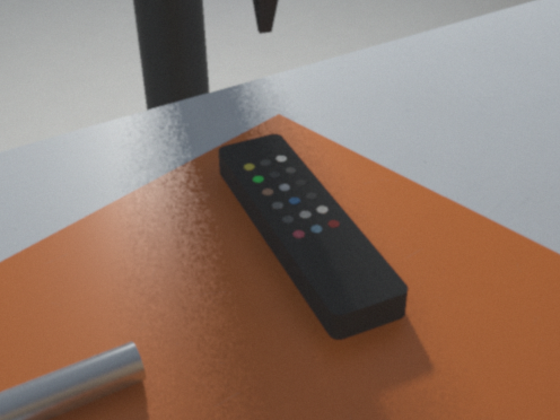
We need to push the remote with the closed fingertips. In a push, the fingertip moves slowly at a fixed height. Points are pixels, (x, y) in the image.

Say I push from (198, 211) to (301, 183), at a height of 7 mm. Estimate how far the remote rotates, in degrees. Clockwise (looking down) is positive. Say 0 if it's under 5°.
27
